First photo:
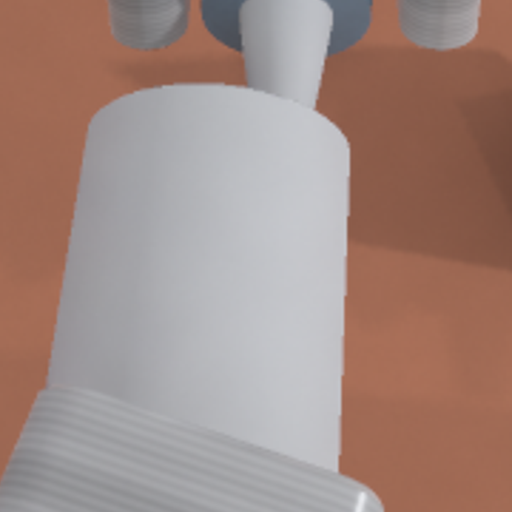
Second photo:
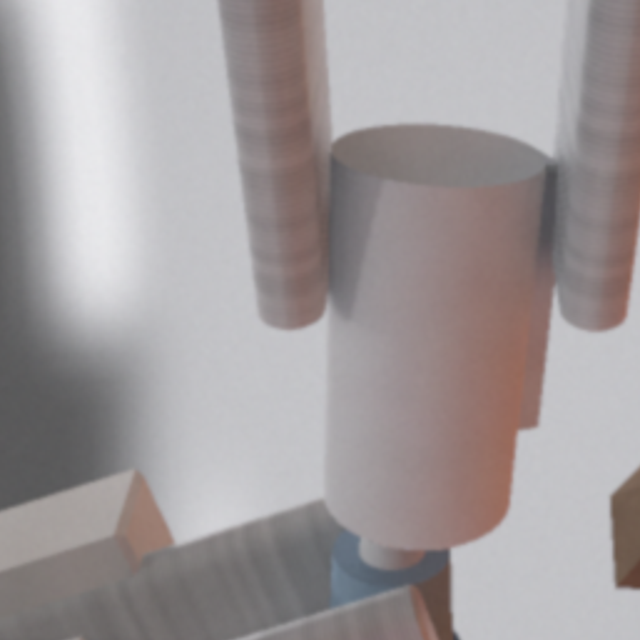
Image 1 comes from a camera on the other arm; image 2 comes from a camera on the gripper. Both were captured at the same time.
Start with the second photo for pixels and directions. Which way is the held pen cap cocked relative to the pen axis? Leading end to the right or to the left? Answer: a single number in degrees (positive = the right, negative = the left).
-2

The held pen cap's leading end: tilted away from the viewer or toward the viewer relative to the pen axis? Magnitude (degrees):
1° away

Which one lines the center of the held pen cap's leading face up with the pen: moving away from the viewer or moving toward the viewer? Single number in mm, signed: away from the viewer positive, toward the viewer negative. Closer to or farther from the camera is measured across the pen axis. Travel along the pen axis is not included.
4.7

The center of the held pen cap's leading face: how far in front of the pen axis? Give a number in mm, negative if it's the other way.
4.7
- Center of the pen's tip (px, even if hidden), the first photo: (281, 121)
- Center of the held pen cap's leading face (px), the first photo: (219, 145)
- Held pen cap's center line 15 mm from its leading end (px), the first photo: (200, 333)
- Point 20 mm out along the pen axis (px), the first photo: (270, 380)
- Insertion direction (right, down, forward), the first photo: [0.03, -0.82, 0.57]
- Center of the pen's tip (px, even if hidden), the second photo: (392, 478)
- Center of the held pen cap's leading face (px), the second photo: (417, 494)
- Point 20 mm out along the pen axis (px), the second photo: (394, 317)
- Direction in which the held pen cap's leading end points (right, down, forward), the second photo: [-0.07, 0.91, 0.42]
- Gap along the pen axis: 0.9 mm
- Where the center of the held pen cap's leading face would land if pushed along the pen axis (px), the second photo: (417, 501)
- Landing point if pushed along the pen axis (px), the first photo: (219, 134)
